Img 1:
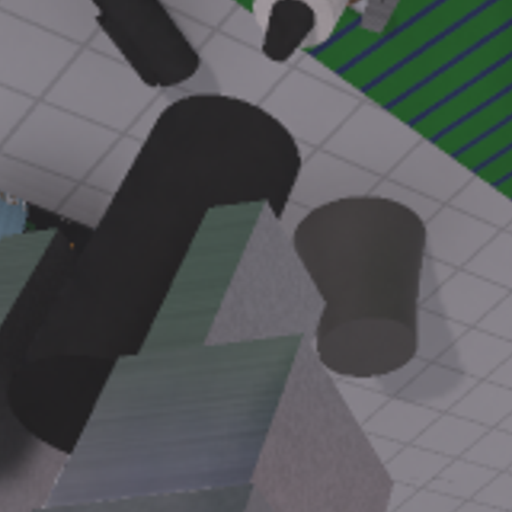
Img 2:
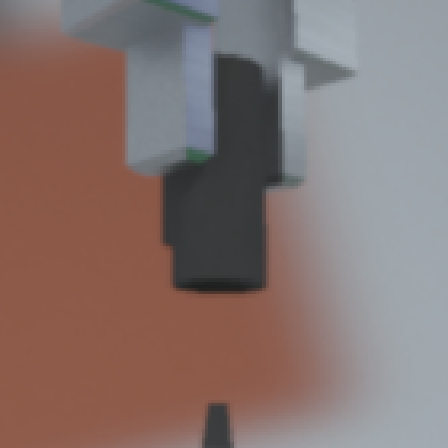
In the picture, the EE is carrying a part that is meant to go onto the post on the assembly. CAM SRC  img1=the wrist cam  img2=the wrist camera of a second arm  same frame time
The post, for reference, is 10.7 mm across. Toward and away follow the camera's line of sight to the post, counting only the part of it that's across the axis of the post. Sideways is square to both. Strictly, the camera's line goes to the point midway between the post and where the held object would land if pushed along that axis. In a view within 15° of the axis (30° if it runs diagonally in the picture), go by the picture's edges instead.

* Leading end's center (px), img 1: [228, 148]
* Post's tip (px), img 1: [276, 50]
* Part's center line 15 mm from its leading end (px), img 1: [183, 241]
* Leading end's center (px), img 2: [218, 287]
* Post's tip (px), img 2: [218, 403]
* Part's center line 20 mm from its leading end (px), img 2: [218, 168]
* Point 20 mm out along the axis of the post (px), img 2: [219, 278]
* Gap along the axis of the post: 18.5 mm
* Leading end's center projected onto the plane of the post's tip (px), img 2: [218, 403]
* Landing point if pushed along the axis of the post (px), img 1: [276, 50]
